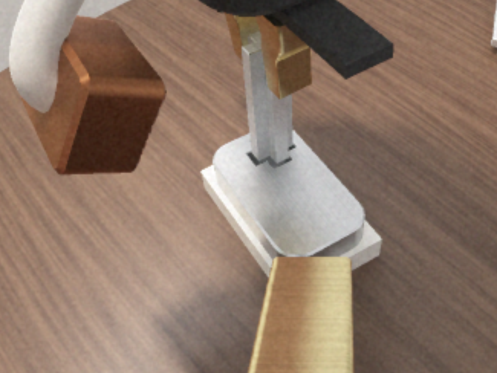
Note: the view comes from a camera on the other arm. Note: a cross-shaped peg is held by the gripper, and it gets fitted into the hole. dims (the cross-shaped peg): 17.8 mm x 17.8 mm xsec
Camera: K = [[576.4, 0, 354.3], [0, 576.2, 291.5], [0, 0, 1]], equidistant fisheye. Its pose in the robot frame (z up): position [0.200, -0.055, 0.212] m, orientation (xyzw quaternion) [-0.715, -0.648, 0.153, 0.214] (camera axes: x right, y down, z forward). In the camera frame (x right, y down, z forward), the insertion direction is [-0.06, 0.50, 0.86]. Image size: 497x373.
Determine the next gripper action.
It's lined up and straight, so guide it straight in.

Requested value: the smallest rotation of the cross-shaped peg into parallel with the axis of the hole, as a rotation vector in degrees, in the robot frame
[0, 0, 0]

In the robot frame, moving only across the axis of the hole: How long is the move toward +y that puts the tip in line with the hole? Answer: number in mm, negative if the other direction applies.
-1

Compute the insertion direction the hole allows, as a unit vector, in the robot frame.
[0.00, 0.00, -1.00]

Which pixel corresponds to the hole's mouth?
[271, 150]

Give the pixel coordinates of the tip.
[272, 149]

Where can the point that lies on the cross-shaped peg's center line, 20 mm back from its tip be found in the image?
[270, 116]

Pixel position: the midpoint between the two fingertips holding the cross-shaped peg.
[271, 66]

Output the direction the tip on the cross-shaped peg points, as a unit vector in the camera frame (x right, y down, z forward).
[-0.06, 0.51, 0.86]

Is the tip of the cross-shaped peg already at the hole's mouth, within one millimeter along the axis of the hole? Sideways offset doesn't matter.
yes

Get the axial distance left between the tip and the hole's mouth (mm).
0

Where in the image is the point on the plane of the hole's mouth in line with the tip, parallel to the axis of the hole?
[272, 149]

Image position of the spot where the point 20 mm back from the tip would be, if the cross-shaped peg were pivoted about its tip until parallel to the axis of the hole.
[270, 116]
